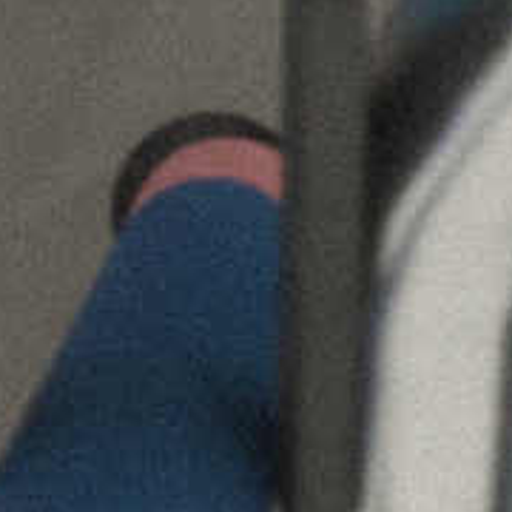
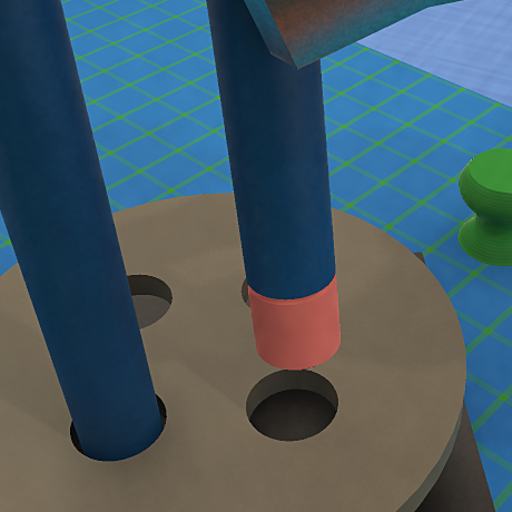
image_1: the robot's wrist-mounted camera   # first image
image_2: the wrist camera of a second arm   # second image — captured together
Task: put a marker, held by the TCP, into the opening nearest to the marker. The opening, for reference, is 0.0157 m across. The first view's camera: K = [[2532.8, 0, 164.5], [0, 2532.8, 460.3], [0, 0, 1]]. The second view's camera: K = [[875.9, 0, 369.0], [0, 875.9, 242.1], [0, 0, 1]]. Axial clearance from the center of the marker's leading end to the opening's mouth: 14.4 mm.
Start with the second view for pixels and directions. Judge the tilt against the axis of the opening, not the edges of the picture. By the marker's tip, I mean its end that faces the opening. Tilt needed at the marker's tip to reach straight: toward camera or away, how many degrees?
Away, 7°
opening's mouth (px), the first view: (212, 213)
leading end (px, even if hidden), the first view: (228, 229)
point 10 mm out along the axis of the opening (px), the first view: (217, 240)
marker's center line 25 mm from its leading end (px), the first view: (198, 316)
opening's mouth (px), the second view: (292, 403)
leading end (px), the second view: (299, 345)
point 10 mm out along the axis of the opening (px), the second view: (288, 363)
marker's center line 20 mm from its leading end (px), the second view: (287, 241)
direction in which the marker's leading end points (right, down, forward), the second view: [0.04, 0.83, 0.56]
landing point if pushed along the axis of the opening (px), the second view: (303, 404)
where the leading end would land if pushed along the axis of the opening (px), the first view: (220, 190)

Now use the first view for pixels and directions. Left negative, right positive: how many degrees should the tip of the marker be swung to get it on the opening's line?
-7°
